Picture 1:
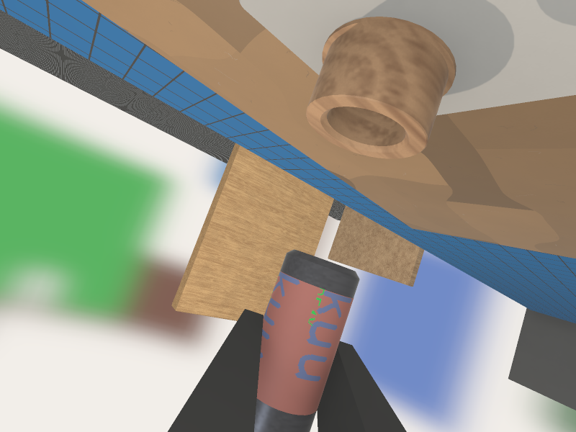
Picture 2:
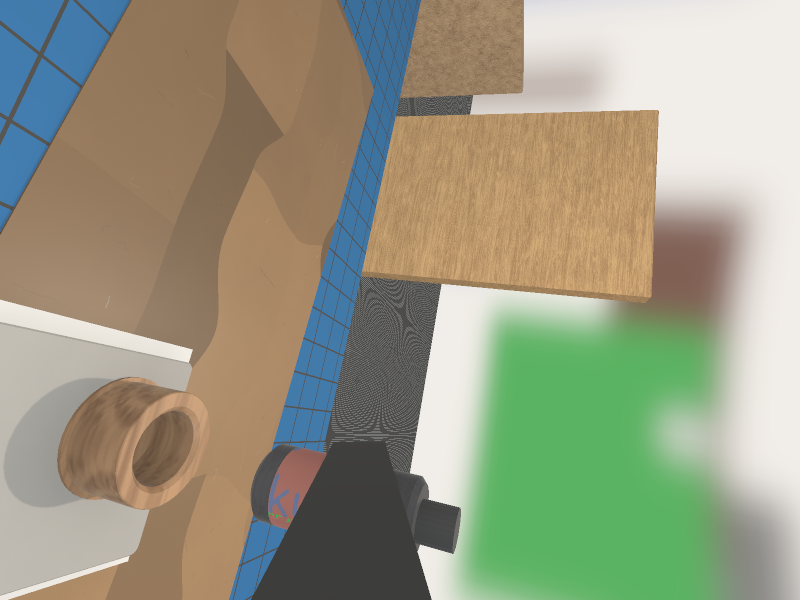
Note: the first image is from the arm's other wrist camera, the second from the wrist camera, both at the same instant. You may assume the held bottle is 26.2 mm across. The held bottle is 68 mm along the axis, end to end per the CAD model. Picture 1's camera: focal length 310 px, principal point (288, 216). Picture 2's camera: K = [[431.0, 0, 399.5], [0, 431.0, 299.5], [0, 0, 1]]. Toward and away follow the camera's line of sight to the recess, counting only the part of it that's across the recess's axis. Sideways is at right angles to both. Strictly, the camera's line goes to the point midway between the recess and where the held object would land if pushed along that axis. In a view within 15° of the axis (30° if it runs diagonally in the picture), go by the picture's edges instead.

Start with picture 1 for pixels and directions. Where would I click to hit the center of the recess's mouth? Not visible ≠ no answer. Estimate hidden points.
(363, 132)
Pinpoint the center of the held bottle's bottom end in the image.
(324, 260)
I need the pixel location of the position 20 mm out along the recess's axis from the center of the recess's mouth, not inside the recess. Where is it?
(346, 181)
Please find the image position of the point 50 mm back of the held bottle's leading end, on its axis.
(274, 406)
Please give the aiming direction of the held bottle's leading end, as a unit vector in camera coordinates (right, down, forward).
[0.34, -0.93, 0.11]
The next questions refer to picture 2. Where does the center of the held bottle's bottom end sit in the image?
(269, 480)
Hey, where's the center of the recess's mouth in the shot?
(169, 448)
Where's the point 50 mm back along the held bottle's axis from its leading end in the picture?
(402, 515)
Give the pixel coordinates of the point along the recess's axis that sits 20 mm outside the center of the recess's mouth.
(209, 459)
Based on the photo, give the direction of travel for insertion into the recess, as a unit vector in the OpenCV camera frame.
[-0.95, -0.10, 0.30]
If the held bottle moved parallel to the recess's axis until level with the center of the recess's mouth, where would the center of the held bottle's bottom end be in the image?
(162, 451)
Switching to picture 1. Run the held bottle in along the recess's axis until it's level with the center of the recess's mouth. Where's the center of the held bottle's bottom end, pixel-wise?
(369, 129)
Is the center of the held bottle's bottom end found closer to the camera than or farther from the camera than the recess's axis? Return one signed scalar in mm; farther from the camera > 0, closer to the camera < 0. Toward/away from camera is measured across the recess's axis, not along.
-3
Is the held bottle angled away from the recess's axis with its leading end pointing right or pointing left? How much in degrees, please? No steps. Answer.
0°
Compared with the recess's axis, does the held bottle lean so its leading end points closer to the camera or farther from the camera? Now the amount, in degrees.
0°
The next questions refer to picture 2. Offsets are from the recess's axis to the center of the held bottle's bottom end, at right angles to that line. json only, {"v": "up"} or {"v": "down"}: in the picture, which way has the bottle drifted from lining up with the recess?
{"v": "down"}
